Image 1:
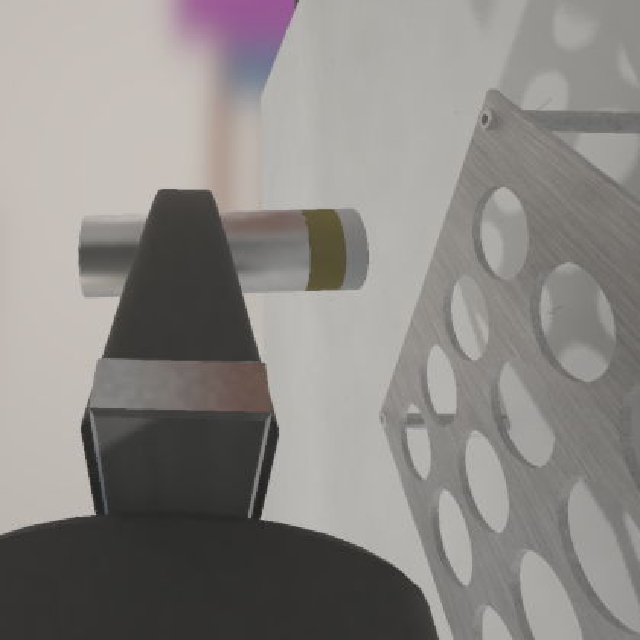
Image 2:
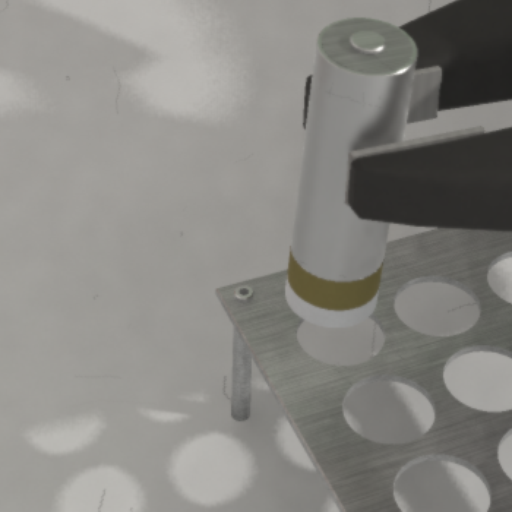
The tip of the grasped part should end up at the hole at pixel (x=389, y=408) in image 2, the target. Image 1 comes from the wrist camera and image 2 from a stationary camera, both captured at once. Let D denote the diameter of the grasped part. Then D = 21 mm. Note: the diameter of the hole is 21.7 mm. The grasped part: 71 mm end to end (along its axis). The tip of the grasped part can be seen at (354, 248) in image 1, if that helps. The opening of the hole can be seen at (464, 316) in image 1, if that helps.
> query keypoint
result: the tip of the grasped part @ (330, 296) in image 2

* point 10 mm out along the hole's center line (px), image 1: (425, 315)
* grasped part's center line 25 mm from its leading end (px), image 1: (258, 251)
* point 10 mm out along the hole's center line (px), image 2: (391, 377)
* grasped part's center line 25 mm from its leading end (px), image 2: (343, 212)
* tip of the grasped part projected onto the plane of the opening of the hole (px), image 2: (325, 383)
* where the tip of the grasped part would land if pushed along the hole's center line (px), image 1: (461, 251)
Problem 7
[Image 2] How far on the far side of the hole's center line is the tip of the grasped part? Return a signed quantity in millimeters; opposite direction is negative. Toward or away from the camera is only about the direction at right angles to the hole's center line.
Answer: 6
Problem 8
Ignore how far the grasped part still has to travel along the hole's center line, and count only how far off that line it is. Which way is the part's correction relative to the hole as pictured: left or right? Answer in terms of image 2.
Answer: Right
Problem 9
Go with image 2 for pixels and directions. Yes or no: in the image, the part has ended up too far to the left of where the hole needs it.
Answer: Yes
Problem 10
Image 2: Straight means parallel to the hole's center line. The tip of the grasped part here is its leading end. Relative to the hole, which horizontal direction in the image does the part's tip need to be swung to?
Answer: Right
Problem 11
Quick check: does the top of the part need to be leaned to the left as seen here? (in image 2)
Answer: Yes.
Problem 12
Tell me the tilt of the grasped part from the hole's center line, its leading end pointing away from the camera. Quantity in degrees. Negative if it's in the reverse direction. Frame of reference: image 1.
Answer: 1.3
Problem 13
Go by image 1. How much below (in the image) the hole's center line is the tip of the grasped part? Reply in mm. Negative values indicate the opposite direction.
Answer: -17
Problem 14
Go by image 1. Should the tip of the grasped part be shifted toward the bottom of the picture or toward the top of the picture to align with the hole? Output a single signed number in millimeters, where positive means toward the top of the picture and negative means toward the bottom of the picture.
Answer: -17
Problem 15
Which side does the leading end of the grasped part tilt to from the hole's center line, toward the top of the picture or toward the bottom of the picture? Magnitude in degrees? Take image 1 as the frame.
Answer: 3.1° up
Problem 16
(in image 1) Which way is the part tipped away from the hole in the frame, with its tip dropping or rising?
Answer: rising
